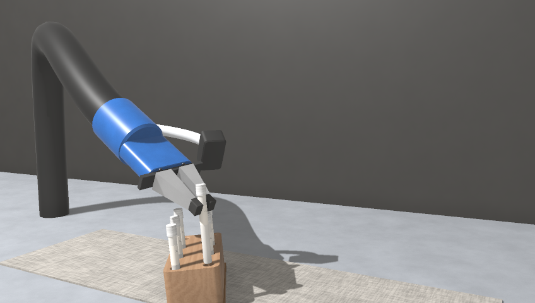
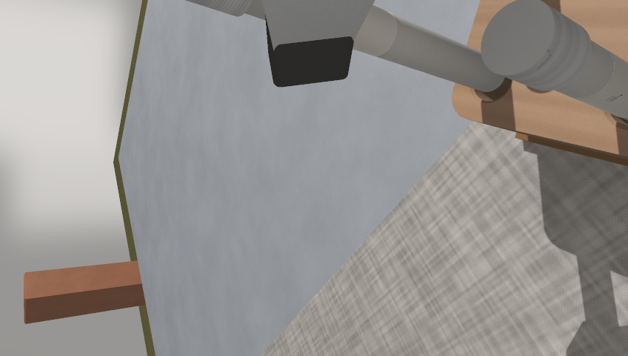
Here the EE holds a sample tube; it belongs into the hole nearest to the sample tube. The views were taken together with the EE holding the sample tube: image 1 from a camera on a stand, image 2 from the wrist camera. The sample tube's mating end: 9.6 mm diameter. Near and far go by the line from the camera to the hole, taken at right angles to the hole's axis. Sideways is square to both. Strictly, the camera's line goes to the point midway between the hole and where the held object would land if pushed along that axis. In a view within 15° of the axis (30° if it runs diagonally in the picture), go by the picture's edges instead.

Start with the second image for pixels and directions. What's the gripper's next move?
Tilt the sample tube's back end 2 degrees farther from the camera, pivoting on its tip. Then push it straight in.
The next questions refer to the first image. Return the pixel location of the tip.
(207, 262)
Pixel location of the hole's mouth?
(208, 264)
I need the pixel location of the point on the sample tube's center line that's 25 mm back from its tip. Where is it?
(205, 241)
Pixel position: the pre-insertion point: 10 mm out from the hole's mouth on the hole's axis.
(207, 255)
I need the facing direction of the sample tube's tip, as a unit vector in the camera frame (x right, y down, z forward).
[0.08, 0.99, 0.09]
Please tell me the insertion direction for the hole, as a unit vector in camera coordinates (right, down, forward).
[0.09, 0.99, 0.13]
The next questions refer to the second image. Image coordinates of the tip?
(491, 75)
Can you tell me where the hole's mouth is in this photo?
(490, 79)
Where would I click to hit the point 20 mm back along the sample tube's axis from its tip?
(448, 59)
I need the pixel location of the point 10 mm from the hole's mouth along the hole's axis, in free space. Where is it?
(470, 71)
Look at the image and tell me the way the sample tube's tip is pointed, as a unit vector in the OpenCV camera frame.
[0.80, 0.06, 0.60]
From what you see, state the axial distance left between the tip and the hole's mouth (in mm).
2
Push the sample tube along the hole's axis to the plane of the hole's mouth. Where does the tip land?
(494, 77)
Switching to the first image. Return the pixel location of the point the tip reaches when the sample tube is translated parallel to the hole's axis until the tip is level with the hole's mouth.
(208, 263)
